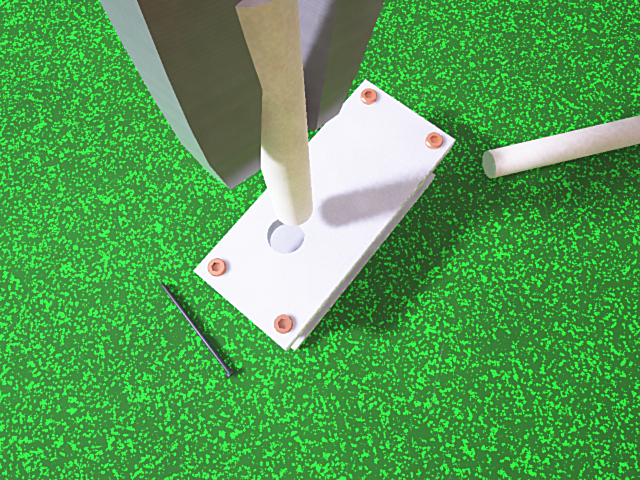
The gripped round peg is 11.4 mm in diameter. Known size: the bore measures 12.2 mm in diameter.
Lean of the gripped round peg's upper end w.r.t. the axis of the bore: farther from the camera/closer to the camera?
Farther
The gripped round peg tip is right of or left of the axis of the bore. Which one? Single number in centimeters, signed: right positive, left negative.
0.5
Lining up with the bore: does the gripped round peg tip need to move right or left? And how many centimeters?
Left, 0.5 cm
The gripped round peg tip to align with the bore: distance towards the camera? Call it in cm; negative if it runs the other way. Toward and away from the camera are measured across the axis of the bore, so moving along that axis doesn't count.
0.4
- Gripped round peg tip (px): (294, 207)
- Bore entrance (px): (285, 235)
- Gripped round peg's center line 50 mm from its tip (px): (274, 106)
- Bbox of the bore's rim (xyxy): [266, 217, 304, 253]
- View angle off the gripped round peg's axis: 22°
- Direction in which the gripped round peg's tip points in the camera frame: [0.01, 0.29, 0.96]
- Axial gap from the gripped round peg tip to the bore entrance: 1.2 cm
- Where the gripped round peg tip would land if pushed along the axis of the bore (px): (297, 219)
